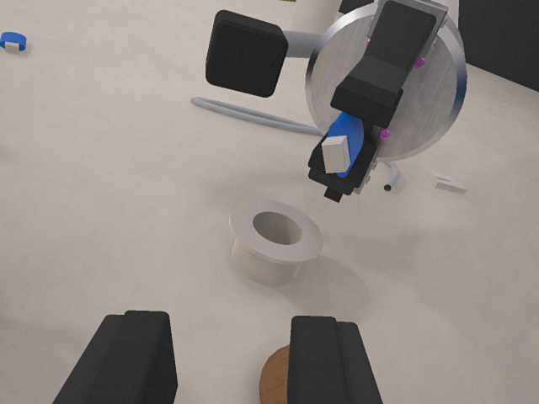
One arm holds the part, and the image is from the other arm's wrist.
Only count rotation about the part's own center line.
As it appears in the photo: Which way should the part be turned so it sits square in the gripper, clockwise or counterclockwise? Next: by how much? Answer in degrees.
clockwise, 29°
